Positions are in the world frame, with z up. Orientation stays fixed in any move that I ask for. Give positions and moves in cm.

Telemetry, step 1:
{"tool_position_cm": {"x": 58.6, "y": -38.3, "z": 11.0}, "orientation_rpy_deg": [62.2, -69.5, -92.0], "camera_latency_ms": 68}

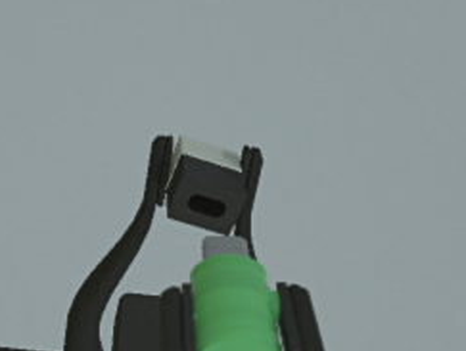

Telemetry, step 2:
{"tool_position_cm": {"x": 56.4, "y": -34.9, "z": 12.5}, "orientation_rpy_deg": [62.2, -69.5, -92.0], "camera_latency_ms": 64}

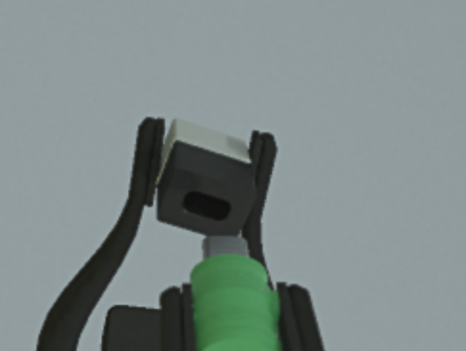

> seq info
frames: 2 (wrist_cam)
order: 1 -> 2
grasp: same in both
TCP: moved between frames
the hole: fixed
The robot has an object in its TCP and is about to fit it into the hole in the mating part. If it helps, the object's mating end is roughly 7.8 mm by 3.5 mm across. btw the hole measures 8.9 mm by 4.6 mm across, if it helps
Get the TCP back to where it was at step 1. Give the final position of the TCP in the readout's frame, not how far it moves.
{"x": 58.6, "y": -38.3, "z": 11.0}
